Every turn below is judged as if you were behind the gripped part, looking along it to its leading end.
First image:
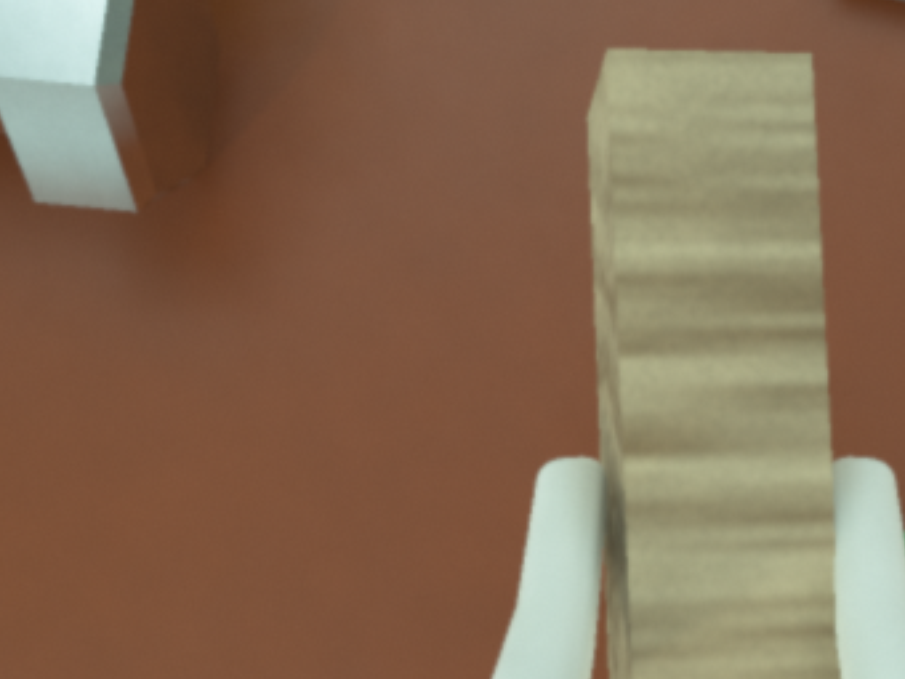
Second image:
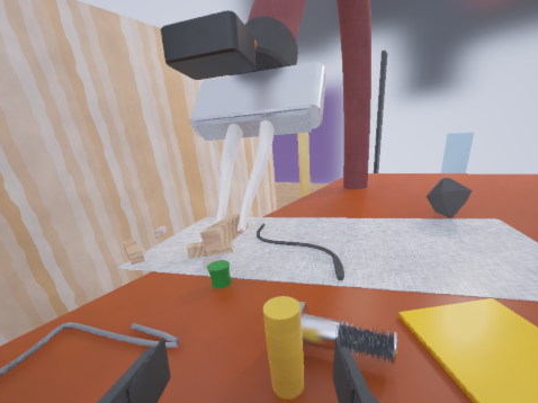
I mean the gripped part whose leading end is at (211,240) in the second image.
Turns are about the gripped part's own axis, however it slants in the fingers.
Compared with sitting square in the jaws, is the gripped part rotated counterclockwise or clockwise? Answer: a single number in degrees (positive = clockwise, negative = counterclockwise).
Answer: 10
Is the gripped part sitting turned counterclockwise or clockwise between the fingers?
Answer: clockwise
